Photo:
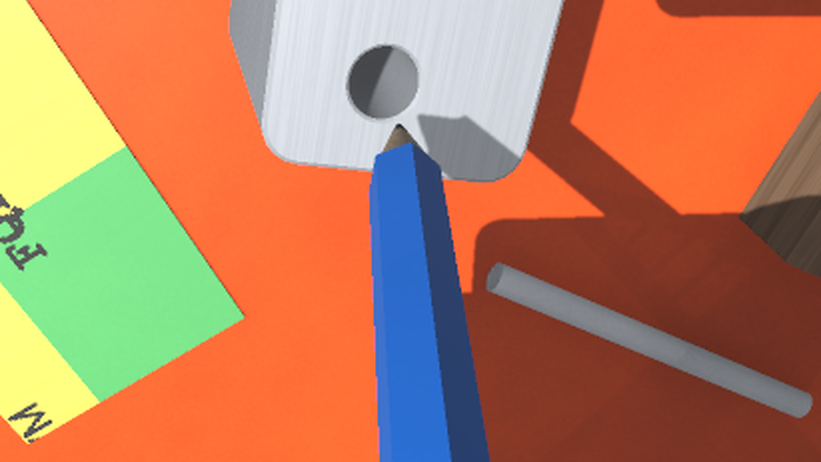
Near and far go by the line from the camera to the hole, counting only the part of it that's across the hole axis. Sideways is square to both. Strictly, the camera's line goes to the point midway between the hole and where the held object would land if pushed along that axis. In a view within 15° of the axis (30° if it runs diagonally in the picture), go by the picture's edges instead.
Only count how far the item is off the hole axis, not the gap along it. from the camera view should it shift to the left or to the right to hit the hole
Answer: to the right
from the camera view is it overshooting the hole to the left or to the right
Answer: to the left
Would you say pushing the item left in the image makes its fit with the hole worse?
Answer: Yes
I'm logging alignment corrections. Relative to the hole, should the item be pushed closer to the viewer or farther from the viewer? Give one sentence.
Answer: It should be pushed closer to the viewer.
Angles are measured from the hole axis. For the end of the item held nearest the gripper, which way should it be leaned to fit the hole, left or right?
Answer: right
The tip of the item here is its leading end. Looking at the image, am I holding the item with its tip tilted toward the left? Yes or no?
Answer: No
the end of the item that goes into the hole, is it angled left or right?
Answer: right
